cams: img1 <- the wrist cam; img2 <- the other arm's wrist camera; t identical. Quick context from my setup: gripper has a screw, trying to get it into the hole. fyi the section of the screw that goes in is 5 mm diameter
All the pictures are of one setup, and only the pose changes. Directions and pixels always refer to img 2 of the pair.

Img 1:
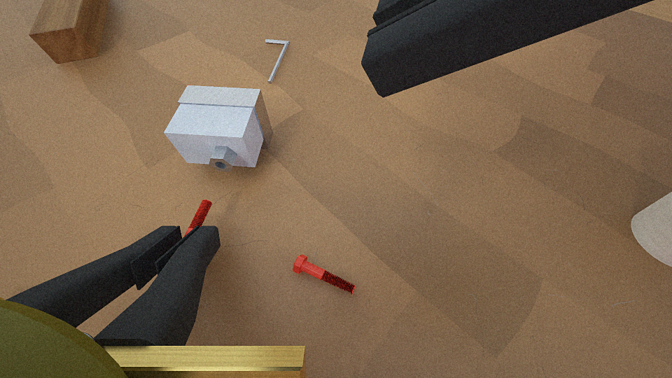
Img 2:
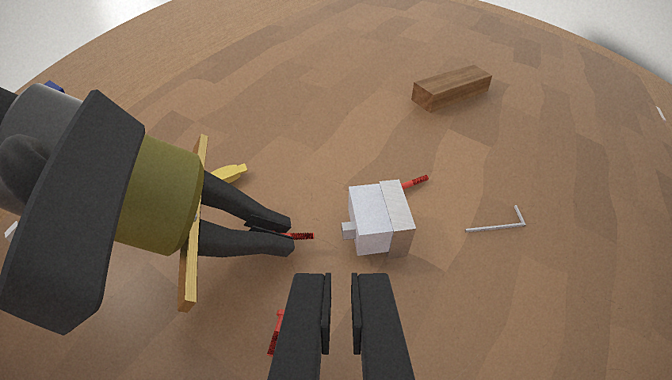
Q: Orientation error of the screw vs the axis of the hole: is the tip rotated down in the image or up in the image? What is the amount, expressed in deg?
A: 4° down
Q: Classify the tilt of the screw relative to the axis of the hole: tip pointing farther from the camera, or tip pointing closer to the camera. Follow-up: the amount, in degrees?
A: 3° closer
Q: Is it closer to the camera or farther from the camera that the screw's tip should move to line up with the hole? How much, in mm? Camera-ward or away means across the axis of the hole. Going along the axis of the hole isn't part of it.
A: 6.6 mm closer
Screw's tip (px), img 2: (313, 235)
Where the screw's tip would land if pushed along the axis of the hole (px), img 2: (341, 232)
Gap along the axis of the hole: 18.5 mm

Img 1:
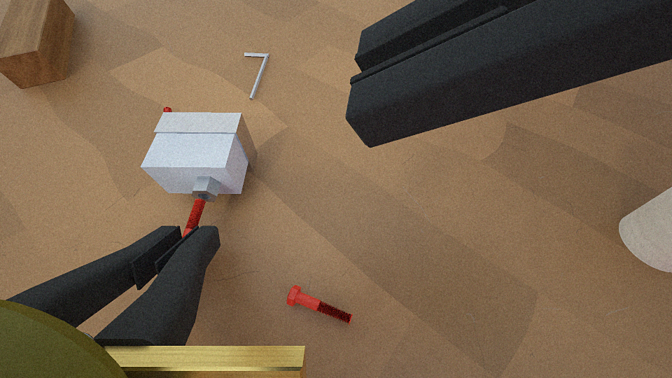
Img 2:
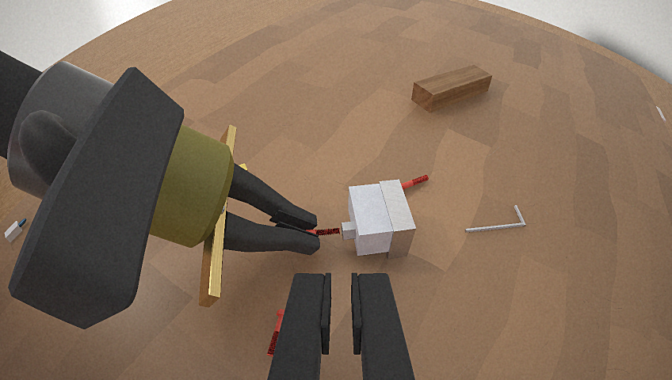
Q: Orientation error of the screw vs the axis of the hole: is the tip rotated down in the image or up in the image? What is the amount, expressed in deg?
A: 1° down
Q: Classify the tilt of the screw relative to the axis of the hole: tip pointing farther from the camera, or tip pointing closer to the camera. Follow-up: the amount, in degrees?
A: 3° closer
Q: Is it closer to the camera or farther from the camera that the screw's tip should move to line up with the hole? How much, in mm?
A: 2.9 mm closer
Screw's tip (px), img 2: (339, 230)
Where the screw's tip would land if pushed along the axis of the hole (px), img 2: (341, 230)
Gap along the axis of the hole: 1.4 mm

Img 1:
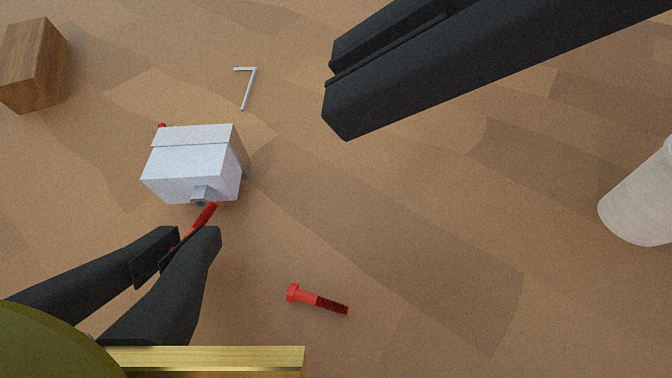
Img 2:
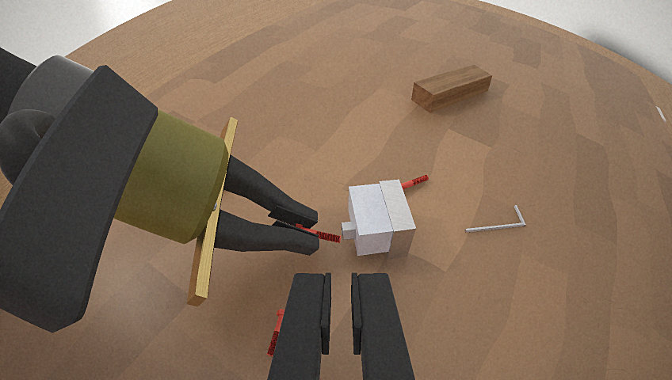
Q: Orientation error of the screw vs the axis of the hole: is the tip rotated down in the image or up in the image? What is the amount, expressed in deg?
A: 19° down
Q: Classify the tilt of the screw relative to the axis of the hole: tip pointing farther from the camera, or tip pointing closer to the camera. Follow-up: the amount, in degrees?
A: 12° closer
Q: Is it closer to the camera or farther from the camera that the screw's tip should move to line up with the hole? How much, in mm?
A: 8.2 mm farther
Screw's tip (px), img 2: (340, 239)
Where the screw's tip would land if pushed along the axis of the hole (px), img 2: (344, 239)
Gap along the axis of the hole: 2.4 mm

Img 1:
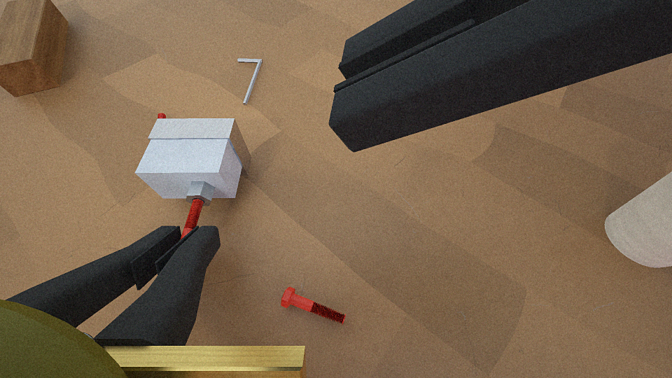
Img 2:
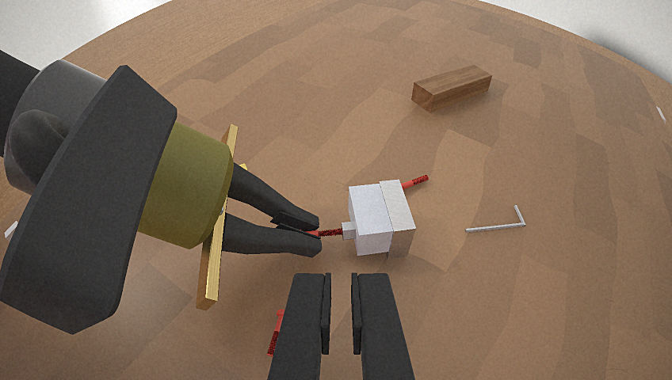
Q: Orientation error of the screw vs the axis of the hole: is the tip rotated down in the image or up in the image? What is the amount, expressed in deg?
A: 0°
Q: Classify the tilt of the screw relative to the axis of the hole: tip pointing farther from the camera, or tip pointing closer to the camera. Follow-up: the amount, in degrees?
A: 0°
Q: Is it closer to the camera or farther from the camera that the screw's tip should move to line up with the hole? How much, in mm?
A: 0.1 mm farther
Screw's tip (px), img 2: (341, 231)
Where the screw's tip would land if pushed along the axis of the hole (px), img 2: (342, 231)
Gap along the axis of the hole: 0.2 mm
